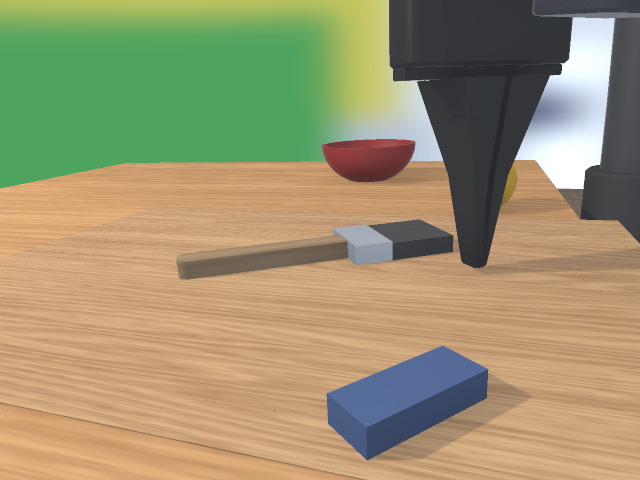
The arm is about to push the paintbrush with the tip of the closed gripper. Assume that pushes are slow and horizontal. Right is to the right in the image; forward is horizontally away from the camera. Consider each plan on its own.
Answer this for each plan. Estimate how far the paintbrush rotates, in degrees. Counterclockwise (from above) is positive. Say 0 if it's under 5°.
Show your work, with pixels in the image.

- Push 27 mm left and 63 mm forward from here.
Center of mass: (343, 246)
Path: (473, 264) to (411, 238)
Looking along the push, its line passes 55 mm right of the center of mass.
Pushing on the right turns it counterclockwise.
Answer: 17

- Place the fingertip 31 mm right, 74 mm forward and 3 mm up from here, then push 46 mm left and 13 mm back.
Center of mass: (343, 246)
Path: (484, 226) to (427, 233)
The line of the push goes through the center of mass.
That leaves almost no lever to turn it.
Answer: 0

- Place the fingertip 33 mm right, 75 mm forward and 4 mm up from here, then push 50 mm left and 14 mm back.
Center of mass: (343, 246)
Path: (487, 224) to (425, 232)
The line of the push goes through the center of mass.
That leaves almost no lever to turn it.
Answer: 0

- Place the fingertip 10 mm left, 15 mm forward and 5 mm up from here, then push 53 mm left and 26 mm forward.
Center of mass: (343, 246)
Path: (451, 250) to (364, 243)
Looking along the push, its line passes 3 mm right of the center of mass.
The fingertip meets that side 49° from head-on, so it slides along it, and the force ends up right of the center of mass.
That turns it counterclockwise.
Answer: 10

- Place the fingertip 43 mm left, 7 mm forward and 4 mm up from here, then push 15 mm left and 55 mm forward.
Center of mass: (343, 246)
Path: (402, 257) to (369, 235)
Looking along the push, its line passes 24 mm right of the center of mass.
Pushing on the right turns it counterclockwise.
Answer: 21
